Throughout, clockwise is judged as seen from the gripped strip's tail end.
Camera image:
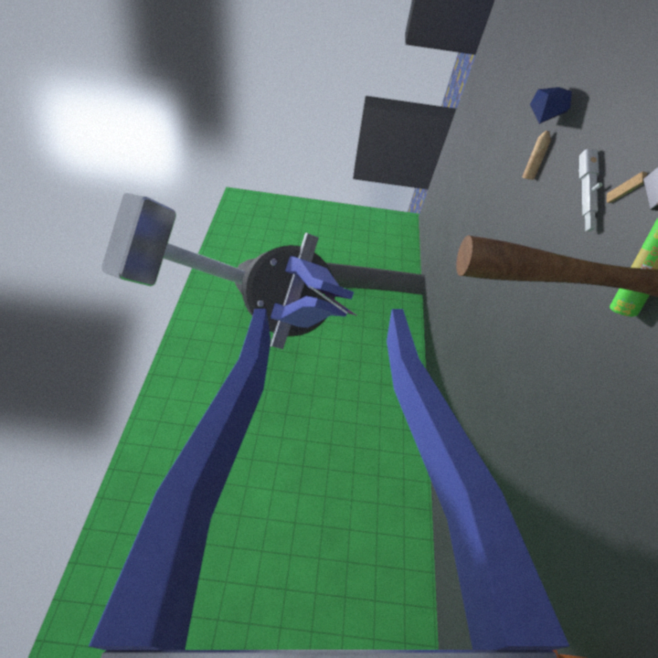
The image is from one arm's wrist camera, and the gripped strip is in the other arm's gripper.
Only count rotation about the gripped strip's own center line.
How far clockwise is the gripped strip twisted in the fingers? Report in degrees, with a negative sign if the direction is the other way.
-17.7
